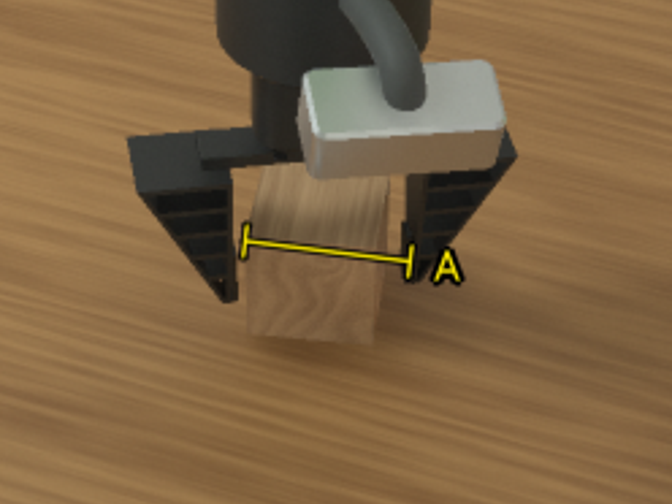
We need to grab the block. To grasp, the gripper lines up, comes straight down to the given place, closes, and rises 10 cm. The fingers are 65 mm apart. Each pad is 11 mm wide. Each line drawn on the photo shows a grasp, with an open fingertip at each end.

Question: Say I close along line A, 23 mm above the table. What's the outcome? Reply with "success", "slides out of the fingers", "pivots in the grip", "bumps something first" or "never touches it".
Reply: success
